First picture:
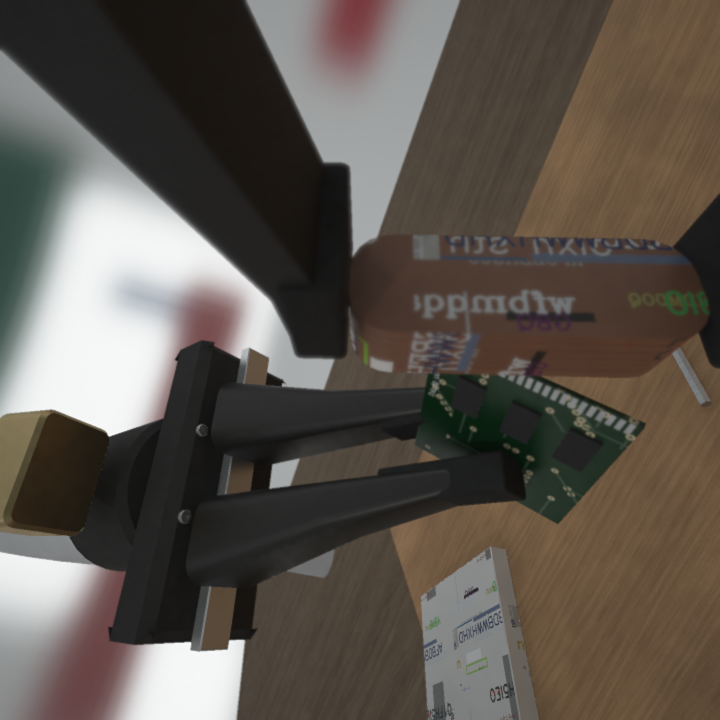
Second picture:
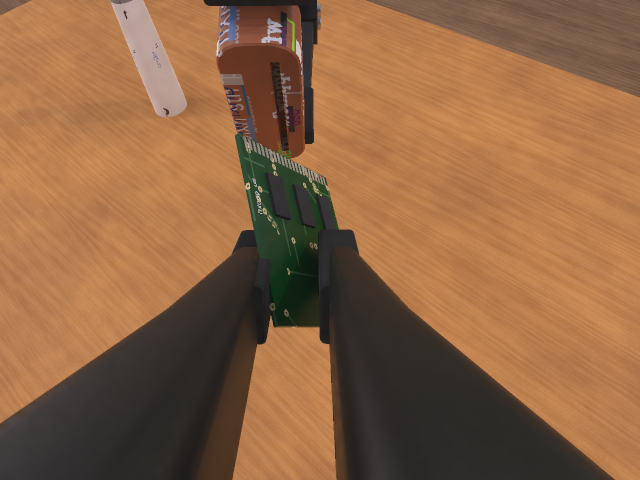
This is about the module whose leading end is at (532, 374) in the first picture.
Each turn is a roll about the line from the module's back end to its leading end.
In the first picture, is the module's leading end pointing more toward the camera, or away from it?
Toward

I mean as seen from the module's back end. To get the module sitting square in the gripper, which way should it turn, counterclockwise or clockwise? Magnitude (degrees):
Clockwise, 31°

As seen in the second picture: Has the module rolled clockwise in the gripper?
No
